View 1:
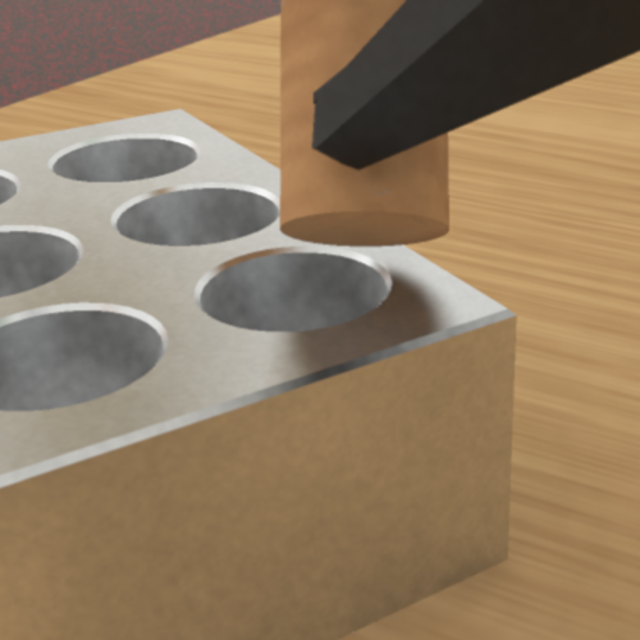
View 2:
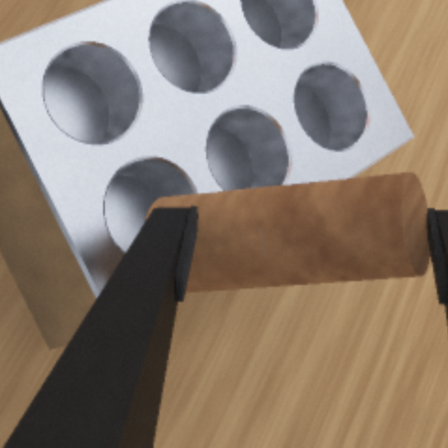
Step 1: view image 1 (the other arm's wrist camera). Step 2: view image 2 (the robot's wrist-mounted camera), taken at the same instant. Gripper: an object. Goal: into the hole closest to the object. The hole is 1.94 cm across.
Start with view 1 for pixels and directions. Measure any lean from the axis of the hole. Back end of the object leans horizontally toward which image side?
Right
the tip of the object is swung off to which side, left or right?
left
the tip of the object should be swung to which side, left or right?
right
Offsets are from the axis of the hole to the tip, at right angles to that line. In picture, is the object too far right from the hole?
Yes
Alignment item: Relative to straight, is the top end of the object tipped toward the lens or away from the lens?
The top end is tipped 35° away from the lens.
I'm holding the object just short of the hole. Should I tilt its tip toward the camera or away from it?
Away from the camera.
